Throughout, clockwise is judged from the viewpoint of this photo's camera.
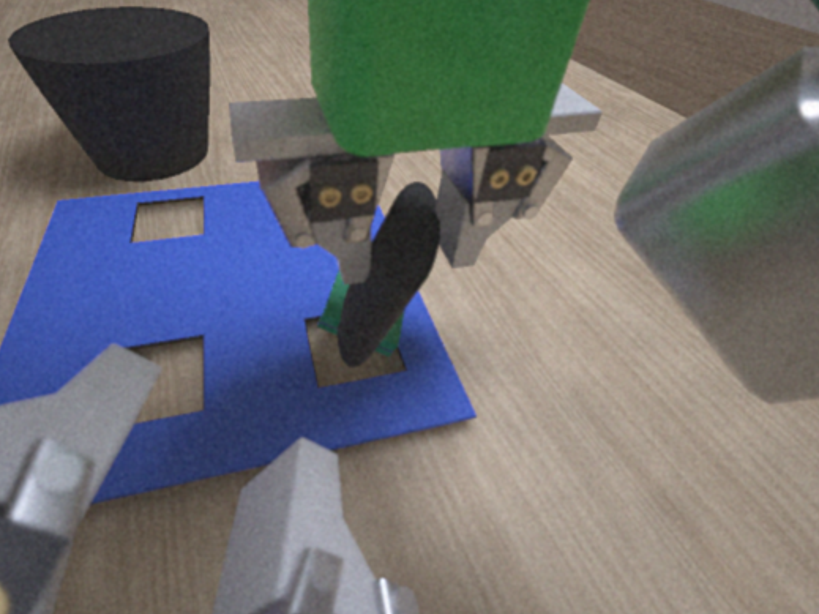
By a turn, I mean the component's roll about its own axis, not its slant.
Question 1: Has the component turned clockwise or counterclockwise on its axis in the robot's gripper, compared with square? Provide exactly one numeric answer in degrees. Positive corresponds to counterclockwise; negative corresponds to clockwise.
-27
